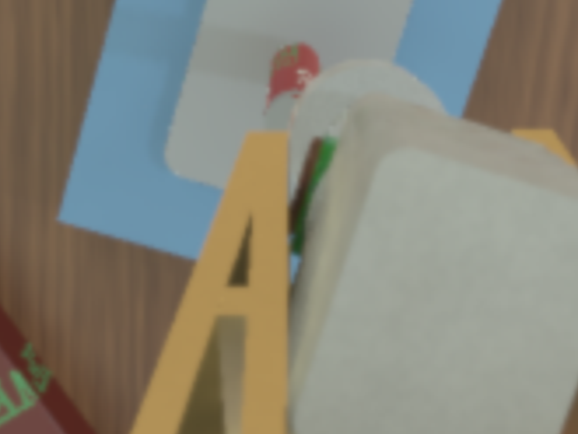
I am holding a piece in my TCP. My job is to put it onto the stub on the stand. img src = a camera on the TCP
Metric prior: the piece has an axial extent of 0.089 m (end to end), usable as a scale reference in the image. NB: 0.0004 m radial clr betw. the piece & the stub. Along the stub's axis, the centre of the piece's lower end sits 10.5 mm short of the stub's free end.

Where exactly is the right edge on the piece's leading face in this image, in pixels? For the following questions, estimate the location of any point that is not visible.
(440, 134)
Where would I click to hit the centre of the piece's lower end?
(364, 134)
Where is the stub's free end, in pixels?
(295, 126)
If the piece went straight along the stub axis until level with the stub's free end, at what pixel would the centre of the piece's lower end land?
(360, 118)
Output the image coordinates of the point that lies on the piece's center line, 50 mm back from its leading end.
(399, 206)
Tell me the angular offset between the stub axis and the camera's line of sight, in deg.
12°
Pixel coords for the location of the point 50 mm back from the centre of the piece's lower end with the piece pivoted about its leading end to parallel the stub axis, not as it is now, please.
(394, 251)
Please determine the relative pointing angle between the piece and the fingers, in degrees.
28°
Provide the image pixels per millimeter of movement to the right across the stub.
6.9
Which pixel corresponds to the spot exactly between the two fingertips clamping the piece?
(396, 200)
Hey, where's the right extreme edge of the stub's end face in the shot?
(326, 126)
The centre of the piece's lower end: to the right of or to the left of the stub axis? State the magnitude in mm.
right, 9.5 mm
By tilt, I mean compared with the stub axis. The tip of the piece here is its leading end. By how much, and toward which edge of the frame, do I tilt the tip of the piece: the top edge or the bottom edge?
5° toward the top edge
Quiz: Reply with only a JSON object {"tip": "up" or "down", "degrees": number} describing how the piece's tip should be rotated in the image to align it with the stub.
{"tip": "up", "degrees": 5}
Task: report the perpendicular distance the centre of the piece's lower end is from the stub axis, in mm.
9.5 mm
